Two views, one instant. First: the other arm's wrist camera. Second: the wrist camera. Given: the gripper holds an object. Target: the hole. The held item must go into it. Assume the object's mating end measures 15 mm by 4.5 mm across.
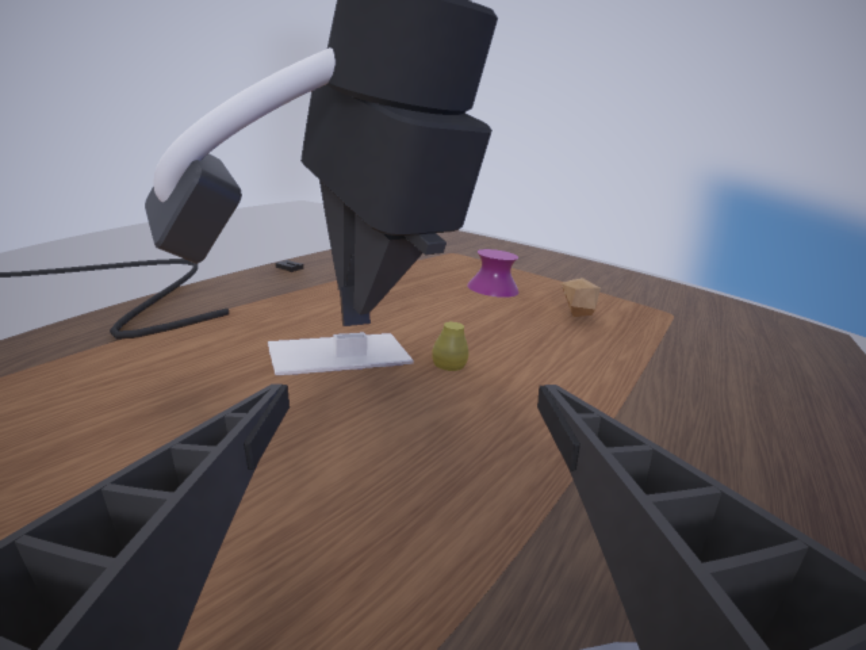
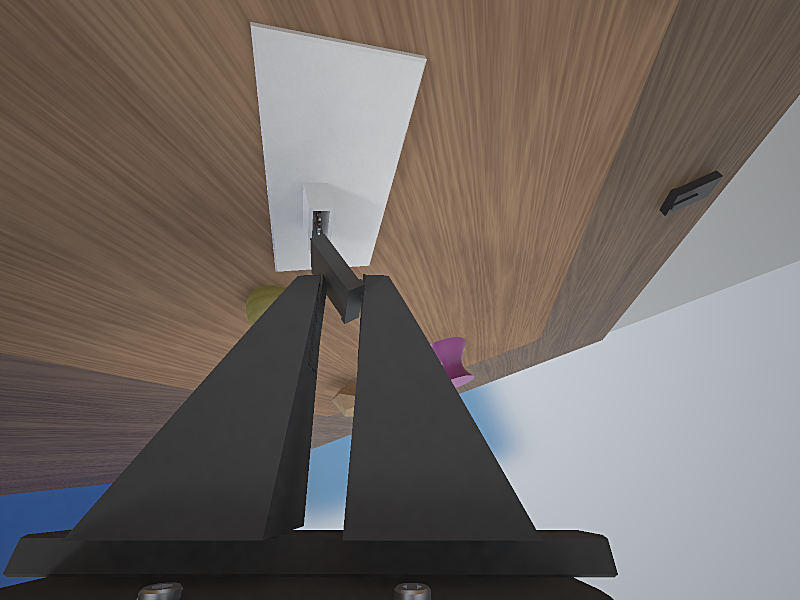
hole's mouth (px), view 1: (350, 336)
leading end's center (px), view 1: (356, 325)
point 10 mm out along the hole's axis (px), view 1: (351, 319)
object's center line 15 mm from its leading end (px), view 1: (354, 297)
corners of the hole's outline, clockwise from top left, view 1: (336, 335), (362, 333), (365, 336), (338, 338)
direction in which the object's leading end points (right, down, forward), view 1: [0.07, 0.99, 0.10]
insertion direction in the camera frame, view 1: [-0.09, 0.93, 0.37]
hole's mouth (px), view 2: (320, 230)
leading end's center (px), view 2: (317, 253)
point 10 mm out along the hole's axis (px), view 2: (325, 254)
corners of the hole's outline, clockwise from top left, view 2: (313, 210), (329, 210), (326, 246), (311, 247)
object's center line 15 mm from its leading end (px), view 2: (342, 288)
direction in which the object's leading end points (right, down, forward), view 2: [-0.57, -0.74, 0.37]
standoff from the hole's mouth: 7 mm
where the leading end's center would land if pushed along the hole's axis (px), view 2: (313, 236)
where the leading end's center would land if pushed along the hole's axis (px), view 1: (356, 337)
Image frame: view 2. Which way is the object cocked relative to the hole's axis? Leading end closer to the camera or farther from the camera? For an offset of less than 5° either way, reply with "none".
none
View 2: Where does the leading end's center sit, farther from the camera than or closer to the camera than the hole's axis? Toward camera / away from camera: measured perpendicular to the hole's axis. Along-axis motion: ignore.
farther
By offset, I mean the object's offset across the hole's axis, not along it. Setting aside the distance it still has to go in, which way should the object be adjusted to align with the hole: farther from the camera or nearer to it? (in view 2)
Nearer
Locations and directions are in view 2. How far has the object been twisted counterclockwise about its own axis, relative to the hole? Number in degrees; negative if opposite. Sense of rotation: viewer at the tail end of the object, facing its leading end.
2
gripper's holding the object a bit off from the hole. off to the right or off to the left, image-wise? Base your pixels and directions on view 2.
to the left
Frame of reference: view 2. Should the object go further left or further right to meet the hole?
right
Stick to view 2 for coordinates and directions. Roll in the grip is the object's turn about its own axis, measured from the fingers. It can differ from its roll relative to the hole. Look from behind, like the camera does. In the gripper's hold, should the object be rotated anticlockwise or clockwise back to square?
It should be rotated anticlockwise by 14 degrees.
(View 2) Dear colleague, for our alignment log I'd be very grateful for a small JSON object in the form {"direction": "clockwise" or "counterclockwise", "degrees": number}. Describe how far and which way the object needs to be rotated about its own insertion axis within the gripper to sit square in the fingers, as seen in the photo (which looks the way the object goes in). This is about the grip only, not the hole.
{"direction": "counterclockwise", "degrees": 14}
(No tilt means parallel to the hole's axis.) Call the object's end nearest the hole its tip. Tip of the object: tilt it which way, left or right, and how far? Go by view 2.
19° to the right
